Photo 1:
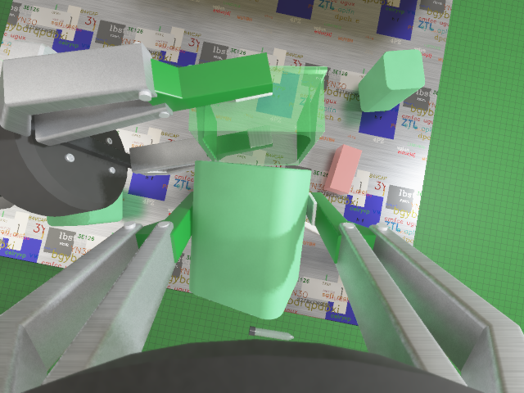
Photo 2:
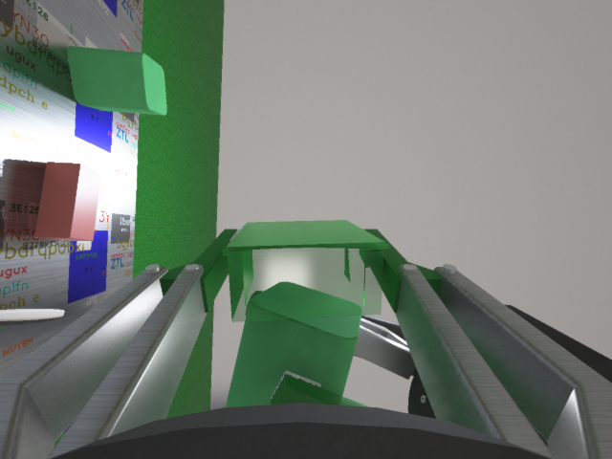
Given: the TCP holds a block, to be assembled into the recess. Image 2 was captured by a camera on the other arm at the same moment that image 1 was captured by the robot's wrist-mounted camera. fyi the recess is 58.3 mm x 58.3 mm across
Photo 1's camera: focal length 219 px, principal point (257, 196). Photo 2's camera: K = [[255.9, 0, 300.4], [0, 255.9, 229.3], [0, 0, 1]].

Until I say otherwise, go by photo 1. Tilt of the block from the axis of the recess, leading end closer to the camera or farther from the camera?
Closer
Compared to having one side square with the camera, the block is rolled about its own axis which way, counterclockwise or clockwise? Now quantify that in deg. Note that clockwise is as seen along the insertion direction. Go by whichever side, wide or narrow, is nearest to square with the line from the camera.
22° counterclockwise
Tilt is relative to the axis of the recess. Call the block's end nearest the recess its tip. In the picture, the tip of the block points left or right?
right
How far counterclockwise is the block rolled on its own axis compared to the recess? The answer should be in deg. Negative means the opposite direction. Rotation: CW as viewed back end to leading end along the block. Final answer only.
22
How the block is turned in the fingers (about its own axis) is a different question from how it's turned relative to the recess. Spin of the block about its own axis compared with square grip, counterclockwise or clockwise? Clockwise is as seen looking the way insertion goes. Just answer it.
Counterclockwise
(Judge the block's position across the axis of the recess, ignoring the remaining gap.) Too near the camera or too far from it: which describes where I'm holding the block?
Too near the camera.
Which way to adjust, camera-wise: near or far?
Far.
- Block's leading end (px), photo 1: (258, 165)
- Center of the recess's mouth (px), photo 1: (256, 152)
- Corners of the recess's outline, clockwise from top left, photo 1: (198, 133), (315, 134), (294, 164), (218, 163)
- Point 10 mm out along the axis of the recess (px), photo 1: (256, 167)
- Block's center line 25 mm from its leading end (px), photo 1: (254, 206)
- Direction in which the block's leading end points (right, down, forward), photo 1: [0.09, -0.99, -0.15]
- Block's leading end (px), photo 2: (311, 303)
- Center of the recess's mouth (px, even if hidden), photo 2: (302, 288)
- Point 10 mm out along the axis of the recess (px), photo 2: (302, 304)
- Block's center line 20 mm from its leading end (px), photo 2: (303, 336)
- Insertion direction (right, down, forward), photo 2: [-0.01, -0.98, -0.18]
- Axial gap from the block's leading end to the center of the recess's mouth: 10.0 mm
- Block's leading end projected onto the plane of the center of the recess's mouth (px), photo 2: (311, 287)
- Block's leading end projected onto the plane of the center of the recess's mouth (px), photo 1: (258, 149)
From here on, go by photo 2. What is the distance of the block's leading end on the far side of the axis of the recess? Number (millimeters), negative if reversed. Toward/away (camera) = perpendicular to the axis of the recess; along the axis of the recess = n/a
1.5
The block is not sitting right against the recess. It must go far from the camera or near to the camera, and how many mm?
Near to the camera, by 1.5 mm.
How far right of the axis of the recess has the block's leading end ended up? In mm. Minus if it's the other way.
5.3
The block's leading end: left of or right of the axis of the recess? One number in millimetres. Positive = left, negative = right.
-5.3
